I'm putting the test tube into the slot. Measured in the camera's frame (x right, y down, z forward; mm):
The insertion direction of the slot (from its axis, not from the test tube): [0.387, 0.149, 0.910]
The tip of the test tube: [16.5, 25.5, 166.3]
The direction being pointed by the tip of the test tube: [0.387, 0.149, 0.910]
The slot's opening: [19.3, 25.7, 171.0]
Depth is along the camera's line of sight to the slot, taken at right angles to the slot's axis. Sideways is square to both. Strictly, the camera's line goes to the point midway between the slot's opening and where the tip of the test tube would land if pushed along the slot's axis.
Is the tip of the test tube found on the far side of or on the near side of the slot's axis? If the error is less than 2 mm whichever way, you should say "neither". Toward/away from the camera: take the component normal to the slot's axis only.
neither

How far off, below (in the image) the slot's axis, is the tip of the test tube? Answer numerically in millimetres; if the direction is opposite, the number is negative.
0.6

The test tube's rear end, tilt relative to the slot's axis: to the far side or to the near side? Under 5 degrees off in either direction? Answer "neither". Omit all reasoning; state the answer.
neither
